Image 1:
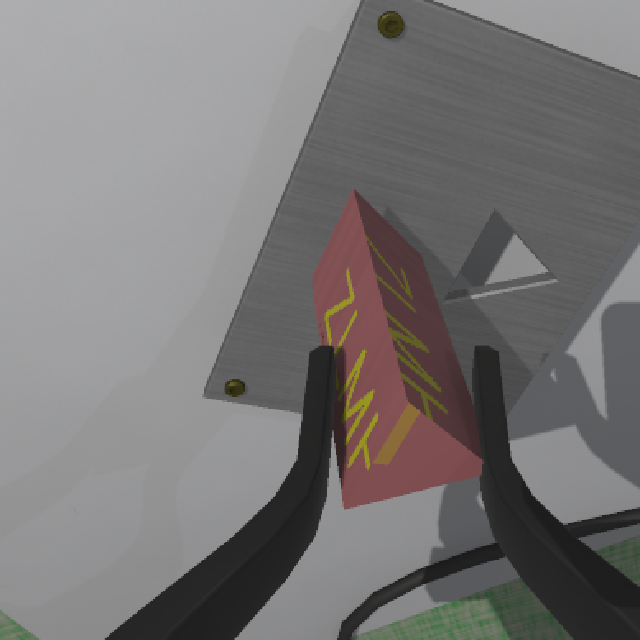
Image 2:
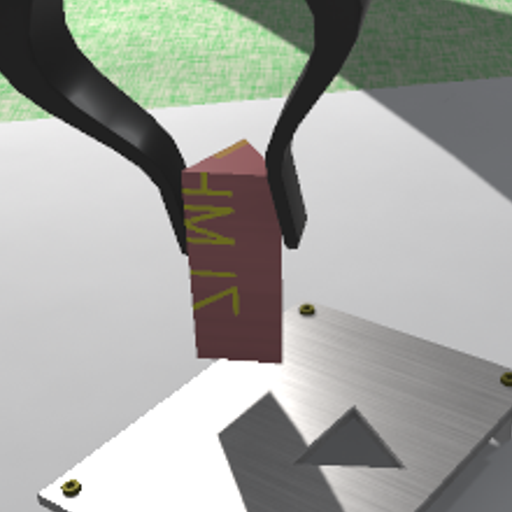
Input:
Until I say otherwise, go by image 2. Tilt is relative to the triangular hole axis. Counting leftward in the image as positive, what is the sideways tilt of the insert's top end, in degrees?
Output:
-2°
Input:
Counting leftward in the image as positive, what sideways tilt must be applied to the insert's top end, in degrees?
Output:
2°
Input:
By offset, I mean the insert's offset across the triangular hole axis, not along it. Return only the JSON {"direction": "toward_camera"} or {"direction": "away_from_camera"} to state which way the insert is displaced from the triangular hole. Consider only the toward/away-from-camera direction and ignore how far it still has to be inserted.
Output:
{"direction": "away_from_camera"}
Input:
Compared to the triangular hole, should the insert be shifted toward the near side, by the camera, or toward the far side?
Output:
Toward the near side, 25.5 mm.
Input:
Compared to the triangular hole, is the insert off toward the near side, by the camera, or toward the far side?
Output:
Toward the far side, 25.5 mm.
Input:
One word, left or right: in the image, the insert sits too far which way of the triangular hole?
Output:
left
